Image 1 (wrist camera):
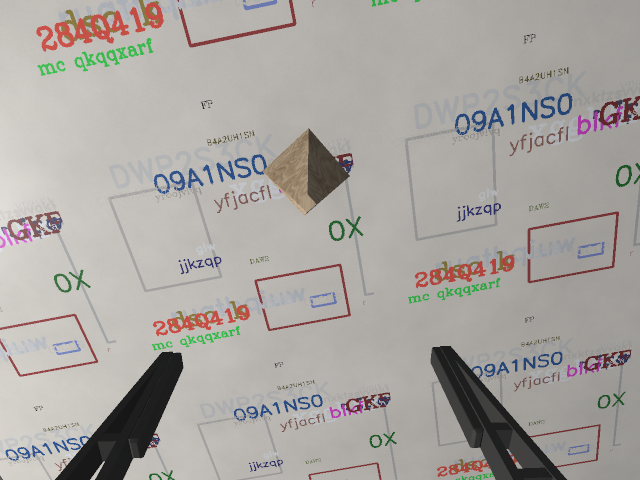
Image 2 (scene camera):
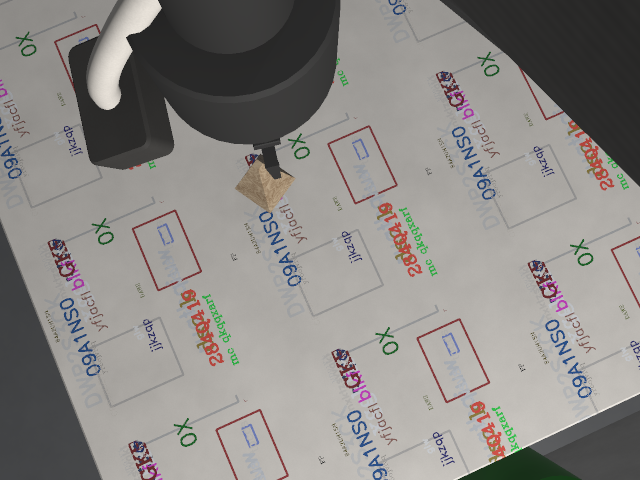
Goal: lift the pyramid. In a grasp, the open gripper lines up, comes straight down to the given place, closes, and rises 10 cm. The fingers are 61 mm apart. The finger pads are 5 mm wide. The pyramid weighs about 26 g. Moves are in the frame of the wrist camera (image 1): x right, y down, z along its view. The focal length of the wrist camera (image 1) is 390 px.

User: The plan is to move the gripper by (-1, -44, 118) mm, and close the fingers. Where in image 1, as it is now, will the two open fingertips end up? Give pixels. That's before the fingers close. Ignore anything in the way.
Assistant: (256, 213) and (367, 212)

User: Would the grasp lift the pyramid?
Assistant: No
